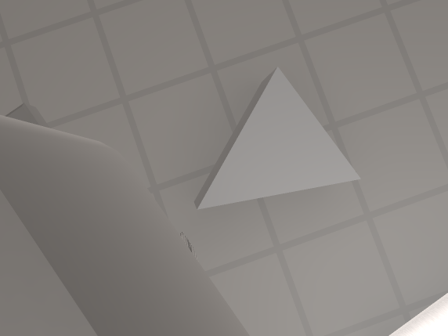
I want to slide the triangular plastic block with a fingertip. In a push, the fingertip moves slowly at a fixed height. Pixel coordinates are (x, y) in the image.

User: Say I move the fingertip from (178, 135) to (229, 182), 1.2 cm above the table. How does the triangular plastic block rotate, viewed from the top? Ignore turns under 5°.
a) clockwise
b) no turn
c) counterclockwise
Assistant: c
